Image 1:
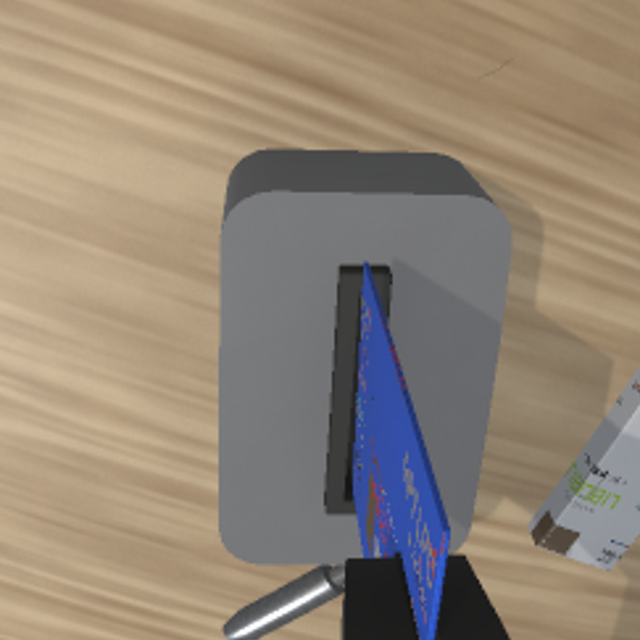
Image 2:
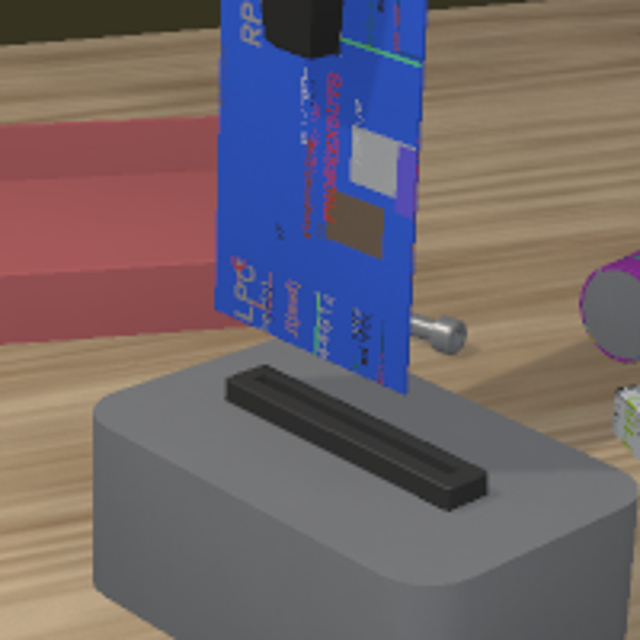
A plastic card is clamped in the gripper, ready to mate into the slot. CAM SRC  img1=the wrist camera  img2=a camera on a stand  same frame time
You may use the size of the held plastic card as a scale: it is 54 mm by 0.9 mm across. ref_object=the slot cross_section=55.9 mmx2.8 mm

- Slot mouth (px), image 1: (357, 403)
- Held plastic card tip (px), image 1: (360, 381)
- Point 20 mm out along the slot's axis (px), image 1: (366, 451)
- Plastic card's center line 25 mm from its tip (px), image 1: (373, 445)
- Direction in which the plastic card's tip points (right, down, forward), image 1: [0.00, -0.29, 0.96]
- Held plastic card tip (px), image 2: (307, 350)
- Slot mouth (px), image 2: (352, 422)
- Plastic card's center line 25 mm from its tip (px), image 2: (312, 233)
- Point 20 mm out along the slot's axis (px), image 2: (357, 329)
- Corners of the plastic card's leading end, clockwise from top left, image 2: (219, 312), (222, 311), (402, 392), (398, 393)
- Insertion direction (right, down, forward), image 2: [-0.07, 0.93, 0.35]
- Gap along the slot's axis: 11.6 mm
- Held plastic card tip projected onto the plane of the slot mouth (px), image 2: (305, 404)
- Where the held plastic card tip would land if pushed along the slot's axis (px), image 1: (354, 356)
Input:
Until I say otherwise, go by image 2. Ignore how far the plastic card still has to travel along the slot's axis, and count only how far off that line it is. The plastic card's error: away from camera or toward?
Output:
Away from the camera.
